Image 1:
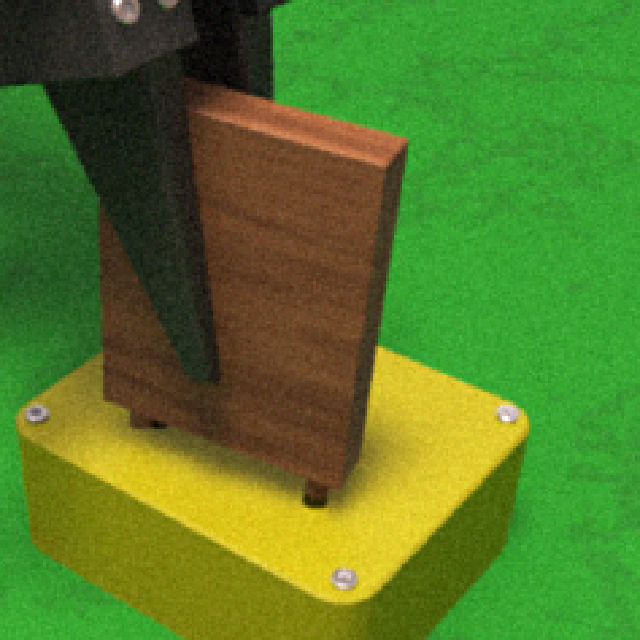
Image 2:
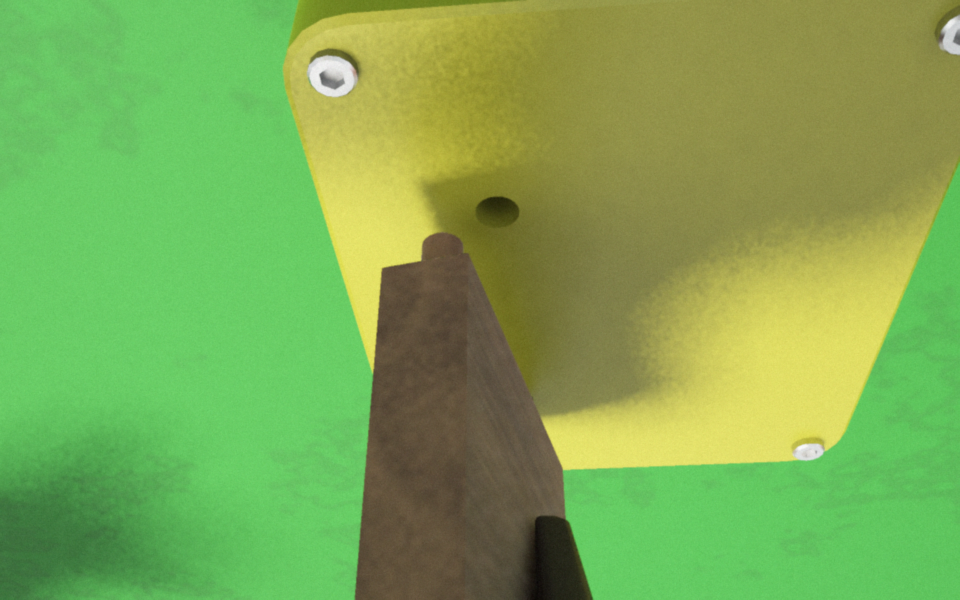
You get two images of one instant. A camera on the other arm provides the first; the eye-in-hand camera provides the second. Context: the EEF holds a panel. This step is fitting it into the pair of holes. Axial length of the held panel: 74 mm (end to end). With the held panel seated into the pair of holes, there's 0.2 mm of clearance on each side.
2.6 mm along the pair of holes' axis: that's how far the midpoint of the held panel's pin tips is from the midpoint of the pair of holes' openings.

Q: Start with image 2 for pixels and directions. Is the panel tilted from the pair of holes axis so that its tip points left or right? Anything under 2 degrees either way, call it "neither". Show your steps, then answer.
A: Tip at (486, 336)
30 mm back along its center line: (488, 565)
If it were straight, that would be at (487, 559)
The difference has a component of 0.9 px right
At about 9.28 px/mm, that's 0.9 / 9.28 = 0.1 mm
Its rear end leans asin(0.1 / 30) = 0° that way
Answer: neither
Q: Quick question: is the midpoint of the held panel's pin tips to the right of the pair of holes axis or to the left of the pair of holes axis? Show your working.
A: Tip at (486, 336), pair of holes at (507, 318)
Gap along the axis ≈ 2.6 mm
Pushed straight in, it lands at (486, 320)
Its miss has a component of 21.0 px left
Scale that way ≈ 7.72 px/mm
Offset = 21.0 / 7.72 = 2.7 mm
Answer: left
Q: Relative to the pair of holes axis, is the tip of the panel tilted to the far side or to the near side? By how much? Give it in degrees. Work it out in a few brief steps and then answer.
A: If it were straight, the panel would be seen about 53° from end-on
It's seen about 56° from end-on
Its rear end leans 56 - 53 = 3° to the far side, so its tip points to the near side
Answer: near side, 3 degrees
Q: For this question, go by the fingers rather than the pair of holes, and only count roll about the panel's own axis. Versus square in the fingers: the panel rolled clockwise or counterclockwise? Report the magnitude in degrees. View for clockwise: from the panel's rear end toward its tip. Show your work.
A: Across its tip, its midline runs from (470, 338) to (503, 333)
Square in the fingers, that would run from (469, 336) to (504, 336)
So it's rolled about 15° counterclockwise
Answer: counterclockwise, 15 degrees
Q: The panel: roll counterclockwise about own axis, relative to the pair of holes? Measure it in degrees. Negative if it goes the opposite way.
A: 10
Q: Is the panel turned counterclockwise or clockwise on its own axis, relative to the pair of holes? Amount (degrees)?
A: counterclockwise, 10 degrees
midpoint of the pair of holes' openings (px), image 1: (234, 459)
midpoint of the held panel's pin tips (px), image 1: (226, 457)
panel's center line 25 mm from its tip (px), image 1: (232, 355)
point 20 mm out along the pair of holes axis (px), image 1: (235, 378)
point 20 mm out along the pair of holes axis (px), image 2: (510, 454)
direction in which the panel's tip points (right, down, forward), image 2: [0.00, -0.80, 0.59]
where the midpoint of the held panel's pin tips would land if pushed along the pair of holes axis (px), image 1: (226, 467)
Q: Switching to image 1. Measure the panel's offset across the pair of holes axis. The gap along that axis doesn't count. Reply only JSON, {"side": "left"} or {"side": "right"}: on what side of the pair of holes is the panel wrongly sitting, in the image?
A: {"side": "left"}
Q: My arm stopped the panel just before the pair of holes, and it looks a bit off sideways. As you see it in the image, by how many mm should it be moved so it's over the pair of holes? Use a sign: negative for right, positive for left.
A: -1.5 mm
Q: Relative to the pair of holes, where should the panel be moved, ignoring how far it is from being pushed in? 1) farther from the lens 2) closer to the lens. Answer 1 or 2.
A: 1
